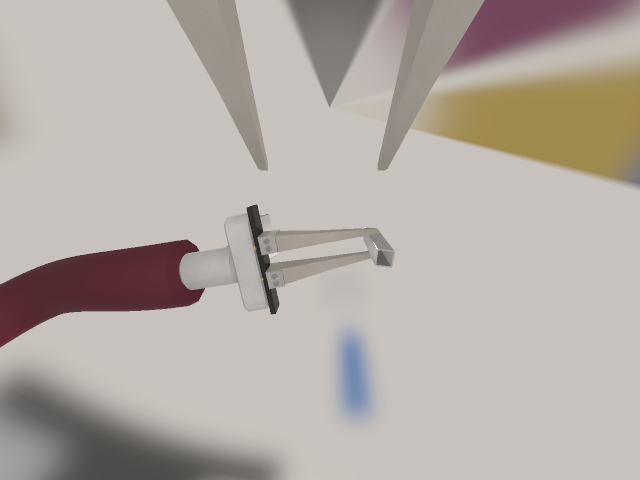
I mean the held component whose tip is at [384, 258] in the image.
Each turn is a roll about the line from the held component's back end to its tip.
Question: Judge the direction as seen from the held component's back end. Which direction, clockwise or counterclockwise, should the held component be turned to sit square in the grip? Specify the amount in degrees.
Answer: Clockwise, 16°
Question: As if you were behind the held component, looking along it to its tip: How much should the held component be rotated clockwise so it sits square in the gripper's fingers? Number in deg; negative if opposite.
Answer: 16
